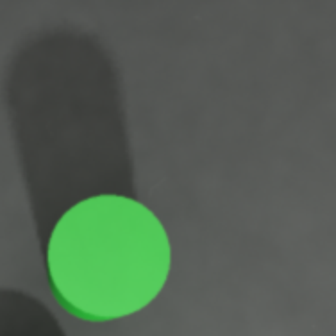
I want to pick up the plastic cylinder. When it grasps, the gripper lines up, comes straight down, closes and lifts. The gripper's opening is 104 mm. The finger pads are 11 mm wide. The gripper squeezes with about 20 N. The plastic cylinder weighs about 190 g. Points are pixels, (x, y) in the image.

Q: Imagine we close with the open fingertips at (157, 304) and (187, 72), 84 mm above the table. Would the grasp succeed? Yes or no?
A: No
